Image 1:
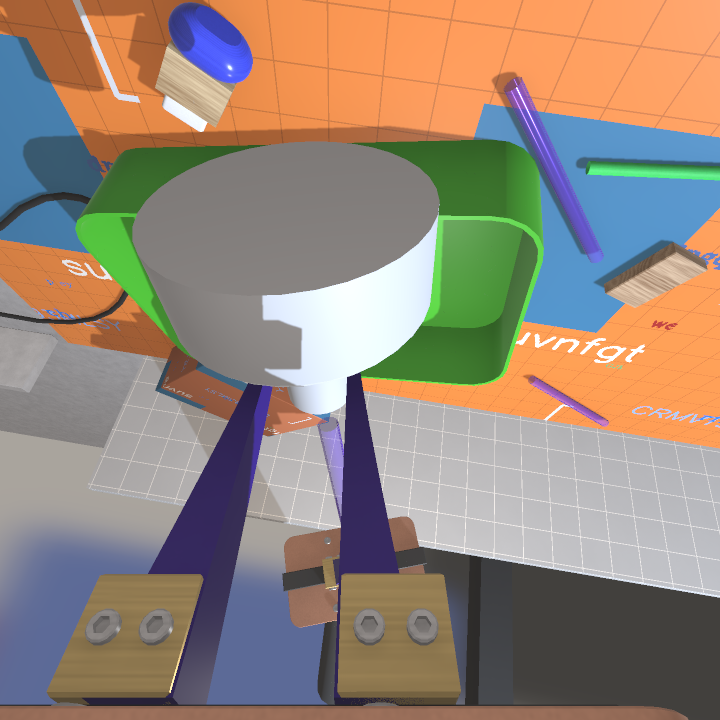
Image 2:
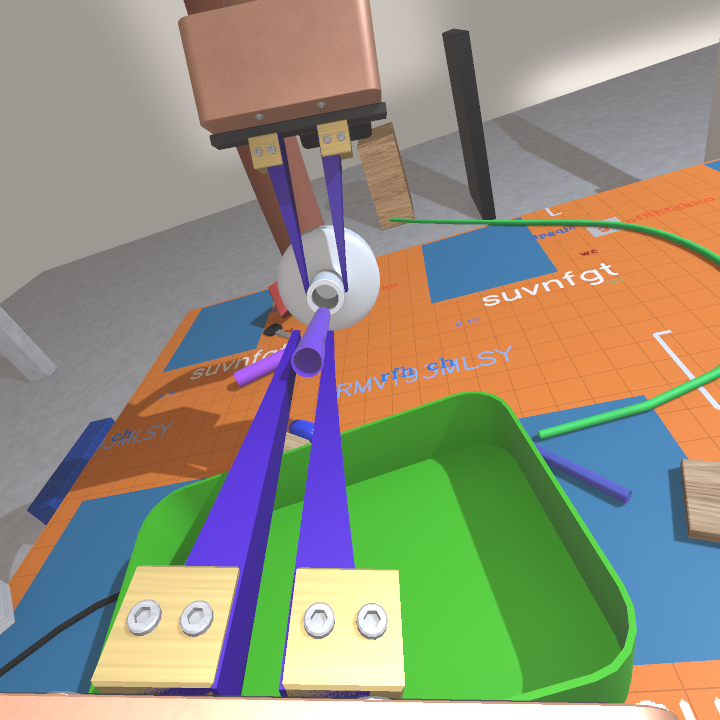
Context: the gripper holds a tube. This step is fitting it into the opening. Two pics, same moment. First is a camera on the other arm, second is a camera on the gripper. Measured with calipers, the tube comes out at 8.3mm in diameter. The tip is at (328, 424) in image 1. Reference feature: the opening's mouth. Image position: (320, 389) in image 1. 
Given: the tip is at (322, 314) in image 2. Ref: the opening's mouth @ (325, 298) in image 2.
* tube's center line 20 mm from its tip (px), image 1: (335, 458)
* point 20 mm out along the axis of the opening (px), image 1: (326, 422)
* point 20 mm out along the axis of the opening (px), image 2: (322, 307)
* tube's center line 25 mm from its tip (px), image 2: (321, 319)
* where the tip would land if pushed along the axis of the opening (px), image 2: (325, 302)
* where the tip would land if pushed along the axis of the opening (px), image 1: (320, 382)

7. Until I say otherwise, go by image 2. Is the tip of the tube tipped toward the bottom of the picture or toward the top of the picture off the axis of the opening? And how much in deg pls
11 degrees down

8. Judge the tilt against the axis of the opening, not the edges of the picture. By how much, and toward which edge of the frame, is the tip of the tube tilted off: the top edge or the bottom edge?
11° toward the bottom edge

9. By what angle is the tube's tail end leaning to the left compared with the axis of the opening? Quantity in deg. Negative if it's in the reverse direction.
-2

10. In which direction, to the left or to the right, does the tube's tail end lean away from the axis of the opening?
right

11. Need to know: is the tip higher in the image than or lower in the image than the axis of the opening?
lower

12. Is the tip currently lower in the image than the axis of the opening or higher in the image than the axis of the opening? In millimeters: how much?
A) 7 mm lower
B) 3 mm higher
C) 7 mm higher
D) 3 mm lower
D

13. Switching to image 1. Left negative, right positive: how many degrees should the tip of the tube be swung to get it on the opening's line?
2°

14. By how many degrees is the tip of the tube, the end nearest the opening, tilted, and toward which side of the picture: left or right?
2° to the left
